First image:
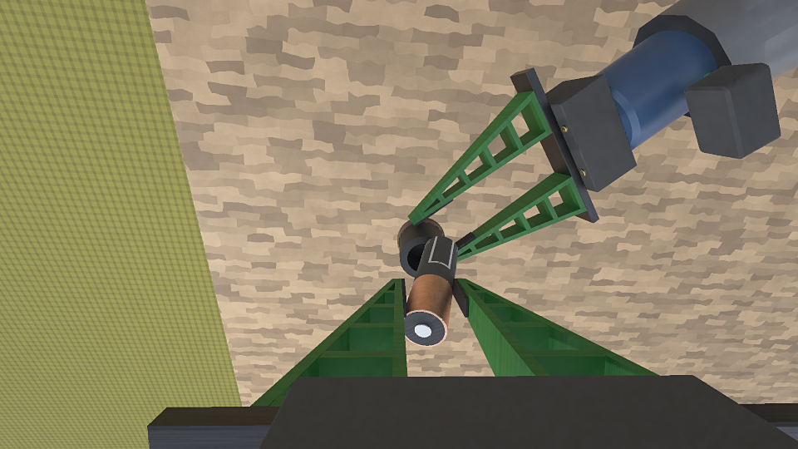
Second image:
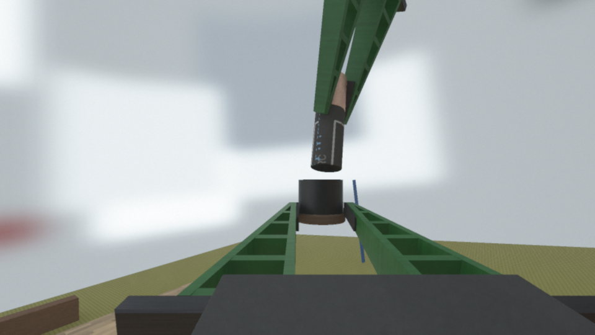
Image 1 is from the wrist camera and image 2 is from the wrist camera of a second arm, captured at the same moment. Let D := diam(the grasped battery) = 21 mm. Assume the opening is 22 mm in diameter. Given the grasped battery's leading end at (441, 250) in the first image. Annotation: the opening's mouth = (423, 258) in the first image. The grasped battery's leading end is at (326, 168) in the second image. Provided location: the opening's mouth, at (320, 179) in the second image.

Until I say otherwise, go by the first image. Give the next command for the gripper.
Swing the grasped battery's tail end 13° right, pivoting on its tip. Move the grasped battery 1.18 cm left and 0.71 cm away from the camera. Then push it straight in.
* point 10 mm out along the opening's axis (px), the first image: (425, 266)
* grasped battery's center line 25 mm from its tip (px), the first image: (436, 272)
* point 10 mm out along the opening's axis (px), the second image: (320, 165)
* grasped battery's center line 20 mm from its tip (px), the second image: (328, 140)
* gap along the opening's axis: 0.72 cm
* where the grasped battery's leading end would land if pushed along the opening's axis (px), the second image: (326, 179)
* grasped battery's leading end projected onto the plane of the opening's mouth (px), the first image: (439, 245)
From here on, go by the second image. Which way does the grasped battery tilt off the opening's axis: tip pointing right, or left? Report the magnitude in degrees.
5° left
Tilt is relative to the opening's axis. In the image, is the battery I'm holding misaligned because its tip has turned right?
No
